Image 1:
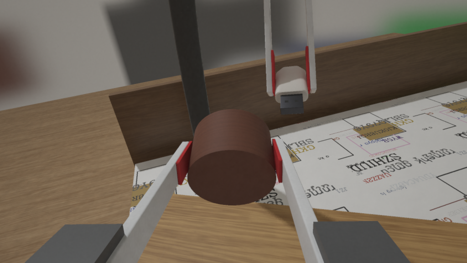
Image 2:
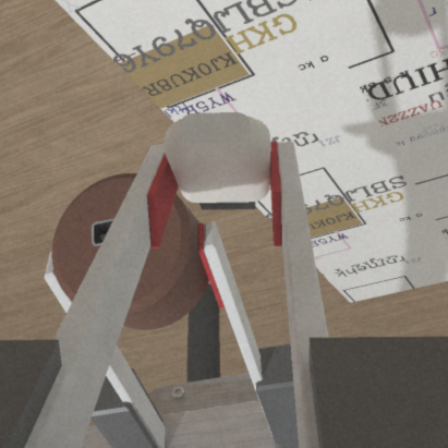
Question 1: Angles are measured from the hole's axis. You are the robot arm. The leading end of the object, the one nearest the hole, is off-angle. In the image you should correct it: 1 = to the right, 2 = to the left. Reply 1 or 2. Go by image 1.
1
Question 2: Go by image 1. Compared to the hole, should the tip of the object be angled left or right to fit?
Right.
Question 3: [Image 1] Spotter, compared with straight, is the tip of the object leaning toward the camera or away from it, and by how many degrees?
Away from the camera, 2°
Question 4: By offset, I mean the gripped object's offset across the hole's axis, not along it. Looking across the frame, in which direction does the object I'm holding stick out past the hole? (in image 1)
To the right.
